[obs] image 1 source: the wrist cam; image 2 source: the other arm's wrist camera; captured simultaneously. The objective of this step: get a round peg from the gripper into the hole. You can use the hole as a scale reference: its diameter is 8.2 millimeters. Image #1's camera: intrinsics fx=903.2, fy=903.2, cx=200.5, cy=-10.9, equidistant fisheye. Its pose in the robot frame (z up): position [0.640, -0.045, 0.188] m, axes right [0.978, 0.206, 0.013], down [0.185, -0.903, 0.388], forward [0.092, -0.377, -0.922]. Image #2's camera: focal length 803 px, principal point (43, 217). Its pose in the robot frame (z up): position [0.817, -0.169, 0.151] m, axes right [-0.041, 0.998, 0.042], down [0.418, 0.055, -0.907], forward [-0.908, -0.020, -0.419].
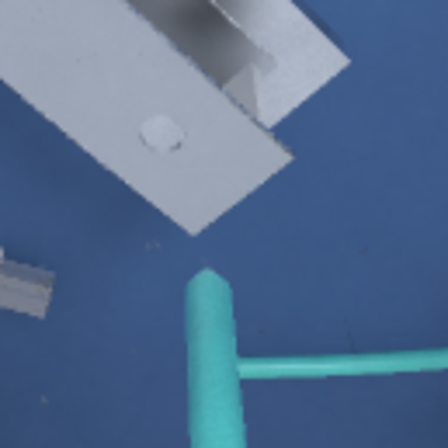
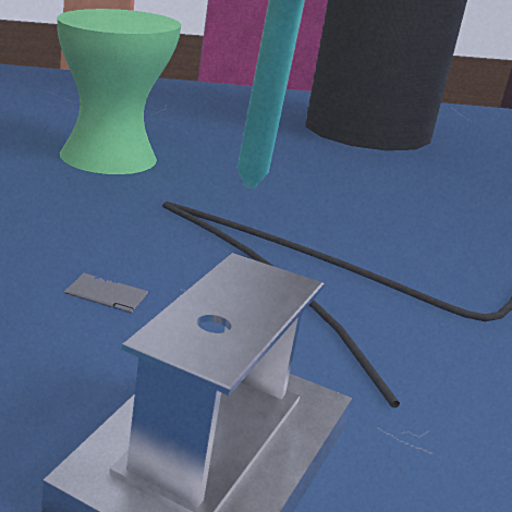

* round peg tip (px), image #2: (249, 186)
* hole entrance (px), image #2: (213, 323)
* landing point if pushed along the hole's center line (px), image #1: (202, 135)
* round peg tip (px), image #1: (206, 275)
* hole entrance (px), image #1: (162, 134)
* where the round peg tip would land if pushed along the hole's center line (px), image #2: (224, 340)
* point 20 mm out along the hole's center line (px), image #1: (159, 200)
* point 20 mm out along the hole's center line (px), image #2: (225, 249)
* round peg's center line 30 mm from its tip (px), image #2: (277, 44)
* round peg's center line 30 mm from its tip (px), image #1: (217, 431)

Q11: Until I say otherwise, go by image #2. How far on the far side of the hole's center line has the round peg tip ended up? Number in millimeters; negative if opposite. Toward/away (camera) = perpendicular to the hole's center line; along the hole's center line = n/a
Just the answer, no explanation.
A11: -6.6

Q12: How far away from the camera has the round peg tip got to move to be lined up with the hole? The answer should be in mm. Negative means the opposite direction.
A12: +6.6
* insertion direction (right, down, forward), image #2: [-0.04, 0.91, 0.42]

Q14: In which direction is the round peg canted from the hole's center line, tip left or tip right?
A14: left

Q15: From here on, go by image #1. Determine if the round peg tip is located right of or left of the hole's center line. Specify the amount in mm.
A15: right, 7.2 mm

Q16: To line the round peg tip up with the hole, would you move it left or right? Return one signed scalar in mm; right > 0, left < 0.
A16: -7.2
